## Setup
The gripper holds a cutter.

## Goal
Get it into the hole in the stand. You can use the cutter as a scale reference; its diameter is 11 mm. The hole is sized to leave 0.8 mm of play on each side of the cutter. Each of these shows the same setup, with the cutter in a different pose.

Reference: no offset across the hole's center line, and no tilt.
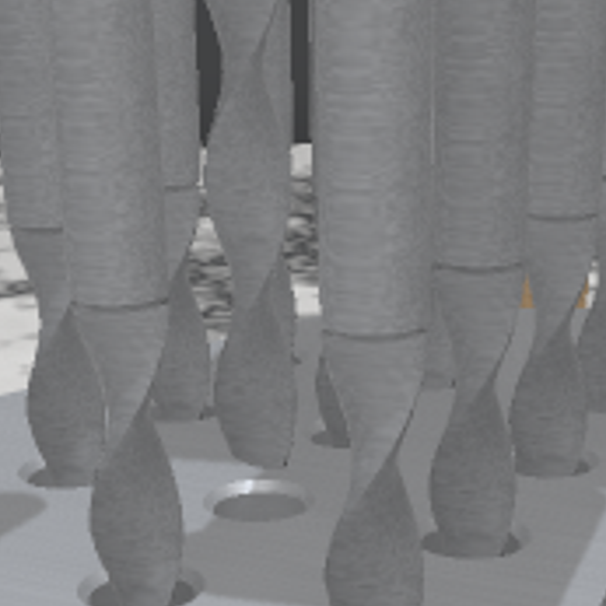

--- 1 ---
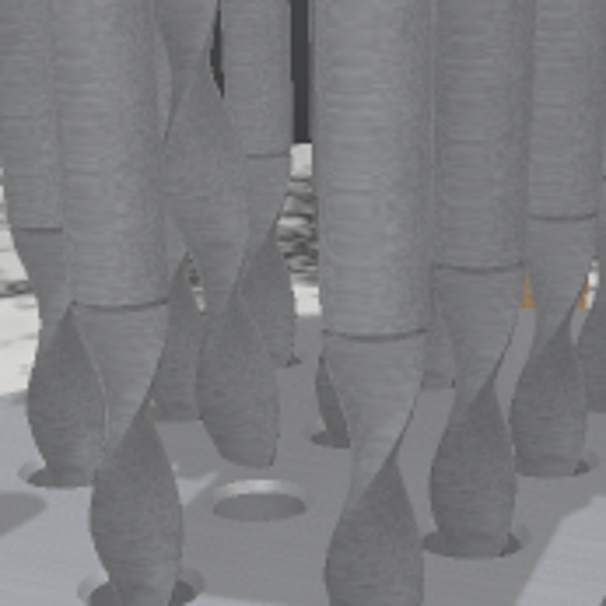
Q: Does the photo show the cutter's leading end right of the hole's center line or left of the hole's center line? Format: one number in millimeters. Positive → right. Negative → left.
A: -1.6
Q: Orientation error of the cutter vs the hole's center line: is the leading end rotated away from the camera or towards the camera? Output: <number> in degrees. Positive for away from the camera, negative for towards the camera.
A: 3
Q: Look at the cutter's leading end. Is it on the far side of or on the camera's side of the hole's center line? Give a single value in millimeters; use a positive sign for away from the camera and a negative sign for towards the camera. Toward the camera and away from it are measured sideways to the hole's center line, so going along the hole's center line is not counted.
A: 1.3
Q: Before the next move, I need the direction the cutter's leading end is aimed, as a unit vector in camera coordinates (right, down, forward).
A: [0.11, 0.87, 0.48]
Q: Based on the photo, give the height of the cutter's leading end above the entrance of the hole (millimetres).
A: 5.8

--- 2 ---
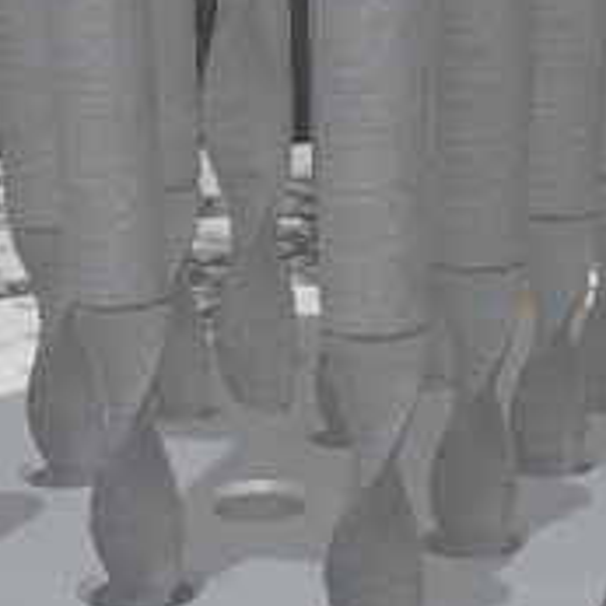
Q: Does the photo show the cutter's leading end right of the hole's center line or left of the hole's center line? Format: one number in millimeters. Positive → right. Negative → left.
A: 0.3
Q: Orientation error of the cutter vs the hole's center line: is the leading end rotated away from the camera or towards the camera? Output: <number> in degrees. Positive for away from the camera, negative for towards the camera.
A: 1
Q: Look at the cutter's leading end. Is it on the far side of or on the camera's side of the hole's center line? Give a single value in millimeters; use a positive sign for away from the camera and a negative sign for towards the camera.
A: -0.1
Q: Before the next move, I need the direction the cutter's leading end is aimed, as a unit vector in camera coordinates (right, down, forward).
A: [0.03, 0.89, 0.45]
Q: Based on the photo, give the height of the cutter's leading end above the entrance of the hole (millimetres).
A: 13.9

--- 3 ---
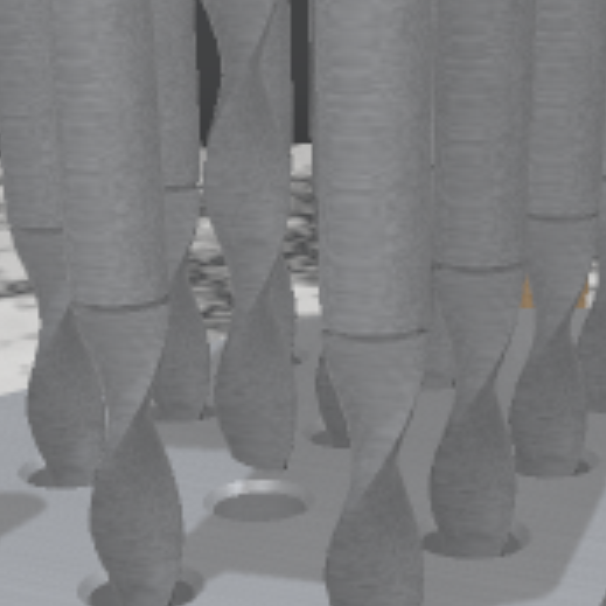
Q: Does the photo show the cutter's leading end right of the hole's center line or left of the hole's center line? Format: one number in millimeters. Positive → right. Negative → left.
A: 0.1
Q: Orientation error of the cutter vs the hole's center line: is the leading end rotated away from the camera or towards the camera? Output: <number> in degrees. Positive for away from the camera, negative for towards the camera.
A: 0
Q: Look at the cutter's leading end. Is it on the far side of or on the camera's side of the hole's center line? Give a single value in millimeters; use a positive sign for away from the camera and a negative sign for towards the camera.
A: 0.2
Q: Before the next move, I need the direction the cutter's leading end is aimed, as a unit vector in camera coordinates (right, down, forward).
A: [0.03, 0.90, 0.44]
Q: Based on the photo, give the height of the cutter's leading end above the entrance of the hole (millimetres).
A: 5.7

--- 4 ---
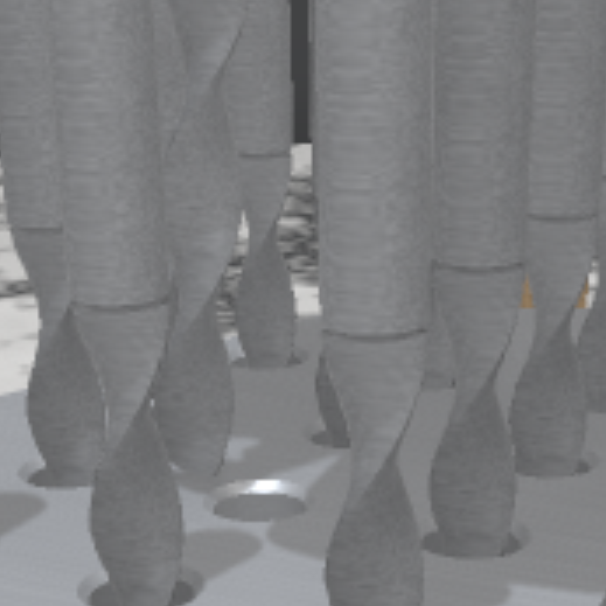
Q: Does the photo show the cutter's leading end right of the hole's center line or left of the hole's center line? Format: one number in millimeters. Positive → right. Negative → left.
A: -9.0
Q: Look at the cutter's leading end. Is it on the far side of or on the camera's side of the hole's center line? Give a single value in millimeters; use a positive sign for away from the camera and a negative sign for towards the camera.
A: 7.2
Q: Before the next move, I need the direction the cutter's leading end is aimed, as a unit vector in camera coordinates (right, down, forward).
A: [-0.06, 0.90, 0.43]
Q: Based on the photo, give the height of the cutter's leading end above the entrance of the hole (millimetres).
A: 3.0

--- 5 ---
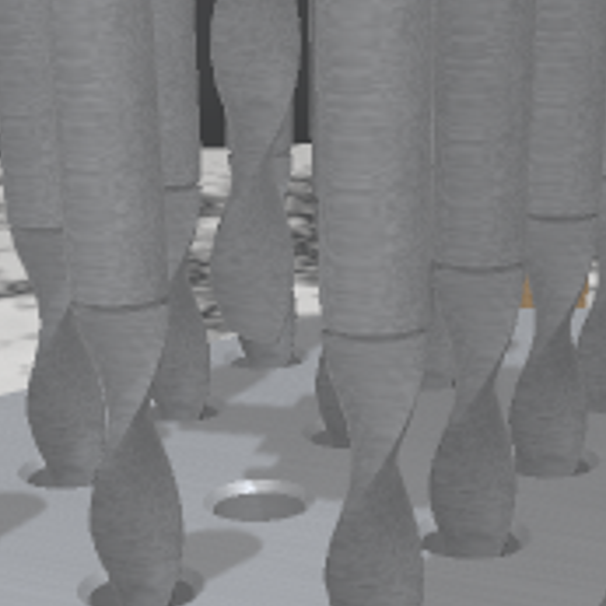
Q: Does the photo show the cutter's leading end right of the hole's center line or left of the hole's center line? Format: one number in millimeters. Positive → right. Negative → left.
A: -0.2
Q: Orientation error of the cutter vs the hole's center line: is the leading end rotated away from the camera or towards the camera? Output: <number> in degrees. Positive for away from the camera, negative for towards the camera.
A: 4
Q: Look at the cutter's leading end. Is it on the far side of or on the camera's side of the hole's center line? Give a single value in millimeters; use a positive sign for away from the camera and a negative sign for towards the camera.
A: 4.6
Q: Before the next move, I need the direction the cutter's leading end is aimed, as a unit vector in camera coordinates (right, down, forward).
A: [-0.03, 0.87, 0.50]
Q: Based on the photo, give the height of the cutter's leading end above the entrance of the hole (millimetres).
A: 22.1

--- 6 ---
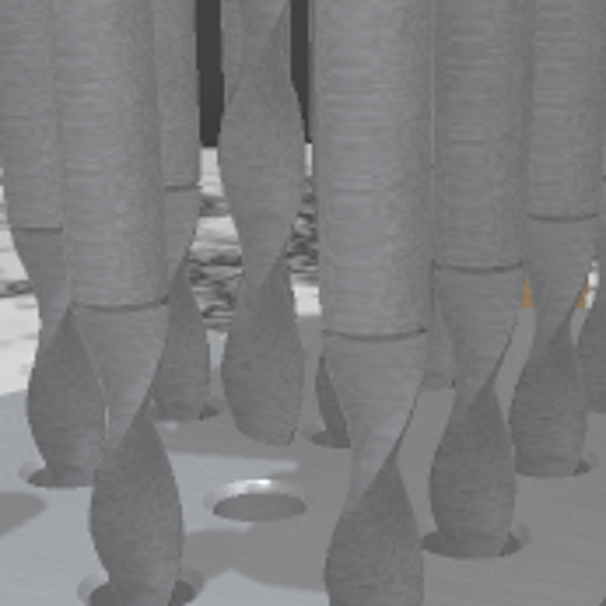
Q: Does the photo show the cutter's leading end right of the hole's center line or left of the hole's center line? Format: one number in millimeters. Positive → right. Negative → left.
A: 0.8
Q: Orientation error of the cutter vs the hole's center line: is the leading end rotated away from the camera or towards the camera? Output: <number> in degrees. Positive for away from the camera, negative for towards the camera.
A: 3
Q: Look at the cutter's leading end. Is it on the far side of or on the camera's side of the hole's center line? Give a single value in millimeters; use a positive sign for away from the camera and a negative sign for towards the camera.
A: 1.3
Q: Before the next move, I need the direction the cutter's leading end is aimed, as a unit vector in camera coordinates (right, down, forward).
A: [-0.01, 0.88, 0.48]
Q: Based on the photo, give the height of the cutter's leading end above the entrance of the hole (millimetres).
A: 9.1

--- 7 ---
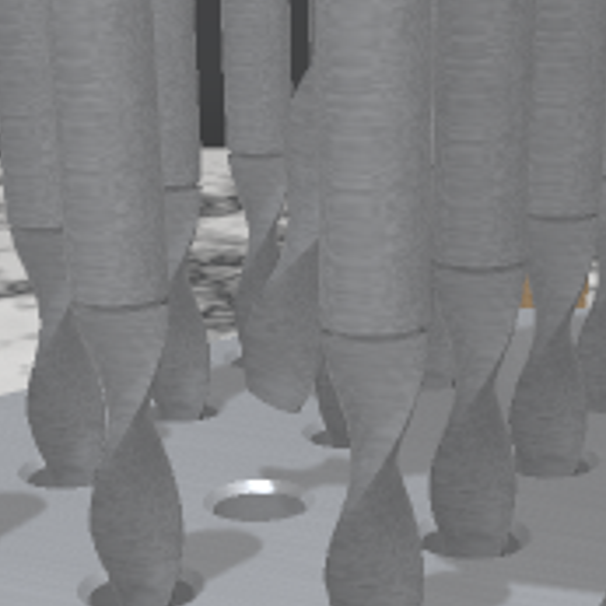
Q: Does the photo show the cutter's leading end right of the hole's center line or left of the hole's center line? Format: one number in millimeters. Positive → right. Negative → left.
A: 2.2
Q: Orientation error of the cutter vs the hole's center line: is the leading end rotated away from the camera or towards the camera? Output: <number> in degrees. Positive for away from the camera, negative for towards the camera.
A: 3
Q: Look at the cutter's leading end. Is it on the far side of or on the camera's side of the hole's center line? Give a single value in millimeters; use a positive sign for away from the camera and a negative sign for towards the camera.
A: 6.0
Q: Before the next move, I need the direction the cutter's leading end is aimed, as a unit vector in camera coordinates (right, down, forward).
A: [-0.20, 0.86, 0.46]
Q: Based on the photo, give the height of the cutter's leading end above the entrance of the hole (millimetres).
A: 12.5
